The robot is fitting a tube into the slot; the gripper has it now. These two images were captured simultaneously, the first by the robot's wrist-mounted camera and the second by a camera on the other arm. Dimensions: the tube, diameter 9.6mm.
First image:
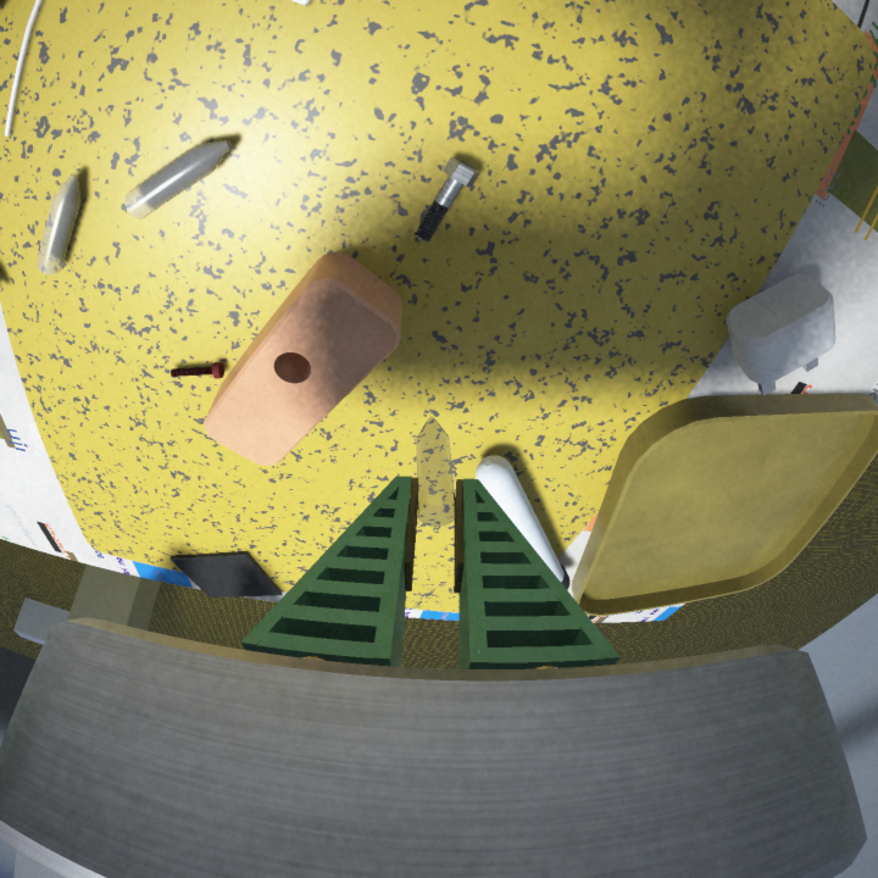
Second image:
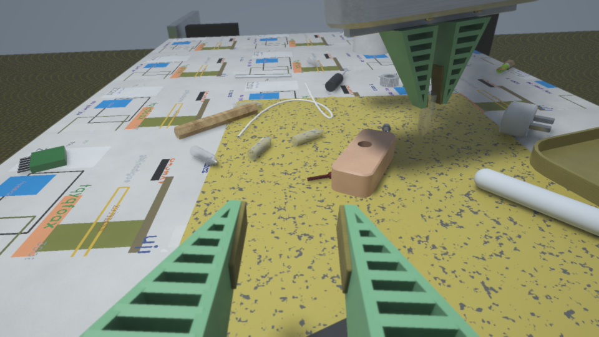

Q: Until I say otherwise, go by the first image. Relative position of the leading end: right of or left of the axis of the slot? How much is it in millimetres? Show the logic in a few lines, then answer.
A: Leading end at (431, 420), slot at (292, 368)
Gap along the axis ≈ 7.2 mm
Pushed straight in, it lands at (430, 404)
Its miss has a component of 142.9 px right
Scale that way ≈ 3.31 px/mm
Offset = 142.9 / 3.31 = 43.2 mm
Final answer: 43.2 mm right
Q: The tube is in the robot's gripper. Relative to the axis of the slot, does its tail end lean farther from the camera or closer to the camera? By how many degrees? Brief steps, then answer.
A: If it were straight, the tube would be seen about 42° from end-on
It's seen about 43° from end-on
Its tail end leans 43 - 42 = 1° farther from the camera, so its leading end points closer to the camera
Final answer: 1° farther
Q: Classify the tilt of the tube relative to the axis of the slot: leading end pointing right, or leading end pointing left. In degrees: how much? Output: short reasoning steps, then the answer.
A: Leading end at (431, 420)
30 mm back along its center line: (436, 500)
If it were straight, that would be at (435, 499)
The difference has a component of 1.8 px right
At about 3.83 px/mm, that's 1.8 / 3.83 = 0.5 mm
Its tail end leans asin(0.5 / 30) = 1° that way, so its leading end points left
Final answer: 1° left
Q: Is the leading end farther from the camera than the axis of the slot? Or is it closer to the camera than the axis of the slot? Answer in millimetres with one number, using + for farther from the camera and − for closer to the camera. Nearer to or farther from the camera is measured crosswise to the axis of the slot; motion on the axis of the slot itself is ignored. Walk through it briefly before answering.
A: The first image: leading end at (431, 420), slot at (292, 368)
The second image: leading end at (422, 136), slot at (364, 144)
Let g be the gap along the axis, d the offset away from the first image's camera, and s the offset to the right in the first image
s ≈ 43.2 mm
In the first image it looks 2.1 mm out along the axis: 0.62 g + 0.76 d - 0.19 s = 2.1
In the second image it looks 8.8 mm out along the axis: 0.9 g - 0.42 d + 0.13 s = 8.8
Solving: g = 7.1 mm, d = 7.7 mm
Final answer: 7.7
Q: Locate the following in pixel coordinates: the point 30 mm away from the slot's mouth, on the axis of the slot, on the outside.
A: (270, 439)
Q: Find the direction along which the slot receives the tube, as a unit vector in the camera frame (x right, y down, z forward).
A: [-0.04, -0.69, 0.72]
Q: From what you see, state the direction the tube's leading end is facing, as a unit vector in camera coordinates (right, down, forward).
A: [-0.05, -0.71, 0.71]
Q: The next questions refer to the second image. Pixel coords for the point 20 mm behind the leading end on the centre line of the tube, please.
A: (426, 112)
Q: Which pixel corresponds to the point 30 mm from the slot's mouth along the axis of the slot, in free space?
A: (367, 108)
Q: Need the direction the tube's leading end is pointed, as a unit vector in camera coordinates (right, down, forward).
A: [0.01, 0.85, 0.52]
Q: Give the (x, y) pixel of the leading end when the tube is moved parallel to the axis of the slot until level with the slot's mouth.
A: (420, 144)
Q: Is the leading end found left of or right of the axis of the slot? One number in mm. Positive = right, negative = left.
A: 43.0
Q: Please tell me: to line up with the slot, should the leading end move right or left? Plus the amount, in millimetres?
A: 43.0 mm left
